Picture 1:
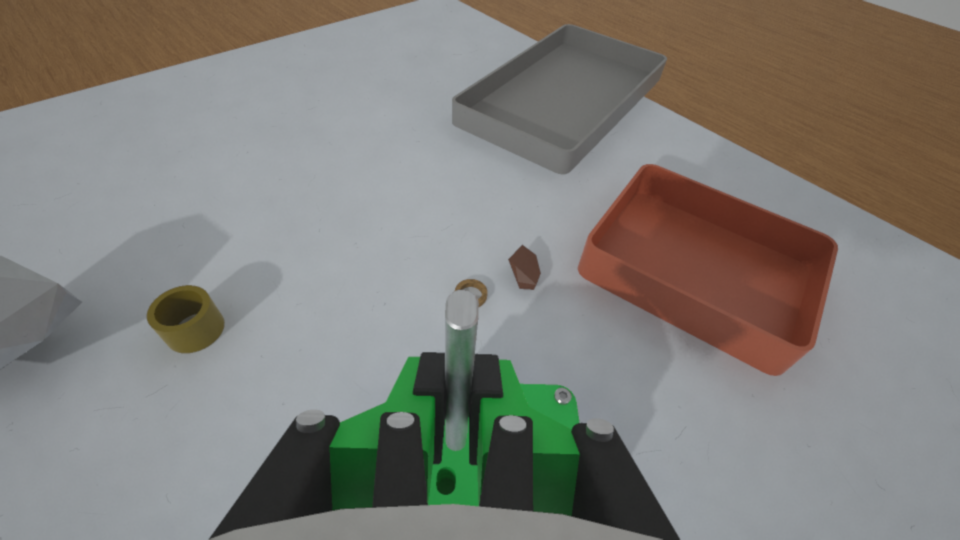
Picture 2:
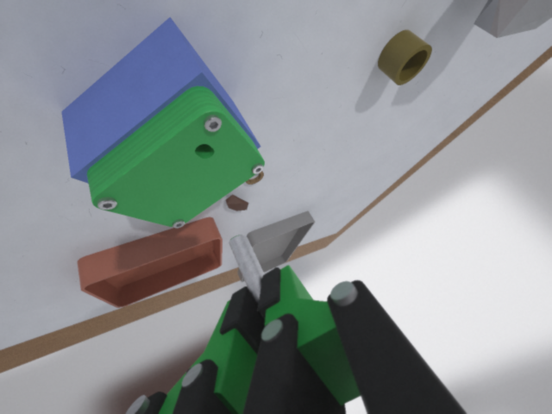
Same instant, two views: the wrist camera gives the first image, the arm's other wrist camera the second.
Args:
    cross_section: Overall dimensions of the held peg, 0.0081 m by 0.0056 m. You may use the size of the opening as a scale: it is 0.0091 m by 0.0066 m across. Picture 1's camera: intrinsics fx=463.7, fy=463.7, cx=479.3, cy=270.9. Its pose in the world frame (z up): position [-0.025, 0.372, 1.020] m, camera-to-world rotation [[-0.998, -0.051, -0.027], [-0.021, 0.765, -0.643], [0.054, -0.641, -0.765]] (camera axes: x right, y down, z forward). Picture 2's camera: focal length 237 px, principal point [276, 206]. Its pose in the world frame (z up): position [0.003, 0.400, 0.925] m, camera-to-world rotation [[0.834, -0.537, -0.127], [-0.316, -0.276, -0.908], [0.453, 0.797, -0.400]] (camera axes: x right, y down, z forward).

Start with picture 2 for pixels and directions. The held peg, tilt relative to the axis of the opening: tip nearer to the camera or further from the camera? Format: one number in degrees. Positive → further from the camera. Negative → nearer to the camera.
1
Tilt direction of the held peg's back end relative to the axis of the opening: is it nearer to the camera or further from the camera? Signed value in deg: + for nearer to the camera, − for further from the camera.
1
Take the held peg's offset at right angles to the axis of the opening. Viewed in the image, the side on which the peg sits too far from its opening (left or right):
Left
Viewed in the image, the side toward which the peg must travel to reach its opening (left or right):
Right
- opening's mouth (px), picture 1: [446, 480]
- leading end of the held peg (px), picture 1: [456, 435]
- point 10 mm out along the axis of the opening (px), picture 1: [446, 471]
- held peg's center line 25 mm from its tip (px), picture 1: [457, 397]
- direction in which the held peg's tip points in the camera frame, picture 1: [-0.06, 0.63, 0.78]
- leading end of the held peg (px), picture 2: [237, 239]
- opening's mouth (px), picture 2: [204, 151]
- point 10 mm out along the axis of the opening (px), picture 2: [213, 169]
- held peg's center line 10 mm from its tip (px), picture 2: [249, 265]
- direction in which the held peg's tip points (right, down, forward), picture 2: [-0.44, -0.79, 0.42]
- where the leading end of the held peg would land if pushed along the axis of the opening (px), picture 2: [199, 155]
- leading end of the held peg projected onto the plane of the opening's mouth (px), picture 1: [454, 480]
